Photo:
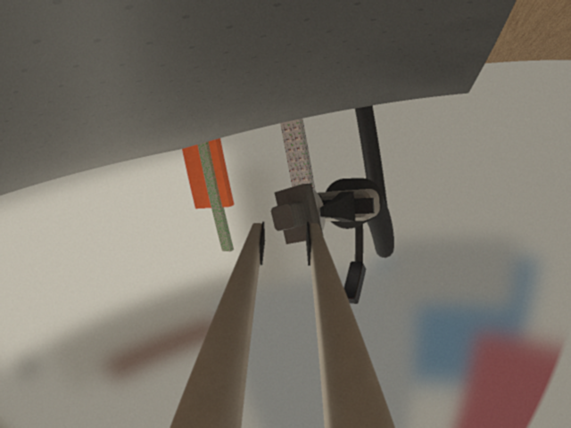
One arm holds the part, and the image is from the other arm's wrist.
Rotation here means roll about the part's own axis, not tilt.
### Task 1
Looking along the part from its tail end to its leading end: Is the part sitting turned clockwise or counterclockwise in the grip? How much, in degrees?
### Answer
10 degrees clockwise

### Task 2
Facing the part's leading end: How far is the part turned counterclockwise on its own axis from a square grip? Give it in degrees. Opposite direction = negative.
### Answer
10
